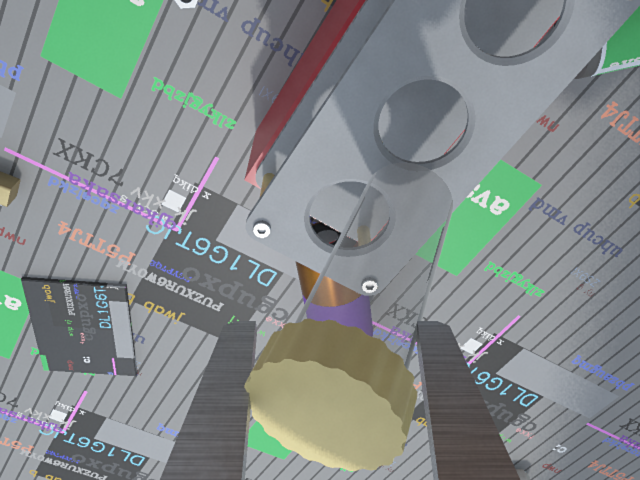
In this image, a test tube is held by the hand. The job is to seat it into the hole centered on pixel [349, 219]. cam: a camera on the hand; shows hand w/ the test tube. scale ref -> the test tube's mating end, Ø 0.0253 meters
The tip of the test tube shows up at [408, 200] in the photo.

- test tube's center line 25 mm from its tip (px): [387, 253]
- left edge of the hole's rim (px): [310, 226]
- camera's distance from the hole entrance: 18.3 cm
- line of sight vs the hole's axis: 32 degrees
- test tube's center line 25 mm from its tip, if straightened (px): [421, 250]
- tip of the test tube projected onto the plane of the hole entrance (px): [402, 176]
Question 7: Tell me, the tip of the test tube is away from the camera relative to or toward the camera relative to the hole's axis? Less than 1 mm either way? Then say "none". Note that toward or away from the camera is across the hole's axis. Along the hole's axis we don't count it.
toward
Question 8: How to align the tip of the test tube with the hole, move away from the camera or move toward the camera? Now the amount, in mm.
away, 12 mm
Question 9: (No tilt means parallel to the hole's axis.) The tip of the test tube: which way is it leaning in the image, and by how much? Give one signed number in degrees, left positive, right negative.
-20°
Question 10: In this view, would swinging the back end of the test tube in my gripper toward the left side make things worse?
Yes
